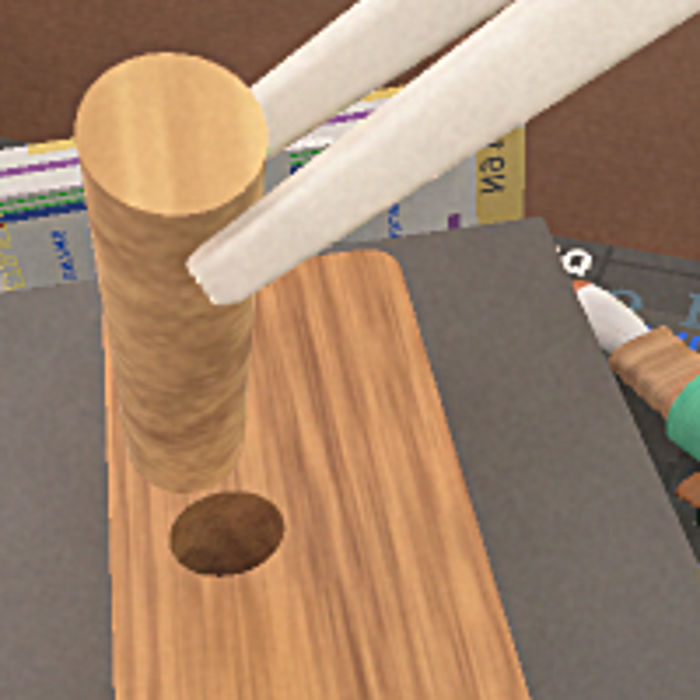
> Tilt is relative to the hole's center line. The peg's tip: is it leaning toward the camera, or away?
away
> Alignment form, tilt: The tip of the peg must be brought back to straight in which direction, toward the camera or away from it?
The tip must be brought back 27° toward the camera.
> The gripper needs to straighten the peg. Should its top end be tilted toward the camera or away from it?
away
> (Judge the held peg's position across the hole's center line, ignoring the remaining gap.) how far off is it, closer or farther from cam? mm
farther, 2.9 mm
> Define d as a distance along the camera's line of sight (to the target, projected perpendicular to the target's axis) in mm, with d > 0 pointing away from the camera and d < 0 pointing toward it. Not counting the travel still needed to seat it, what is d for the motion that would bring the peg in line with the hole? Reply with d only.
-2.9
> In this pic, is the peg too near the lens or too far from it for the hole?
Too far
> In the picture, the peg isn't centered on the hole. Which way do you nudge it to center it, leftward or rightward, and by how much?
Rightward, 2.5 mm
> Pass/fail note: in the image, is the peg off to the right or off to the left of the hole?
Off to the left
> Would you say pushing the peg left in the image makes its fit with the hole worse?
Yes
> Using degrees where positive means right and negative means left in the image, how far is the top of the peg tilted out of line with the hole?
4°
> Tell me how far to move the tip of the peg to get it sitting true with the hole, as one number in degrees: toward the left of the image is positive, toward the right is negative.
-4°
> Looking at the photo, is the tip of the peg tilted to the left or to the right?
To the left.
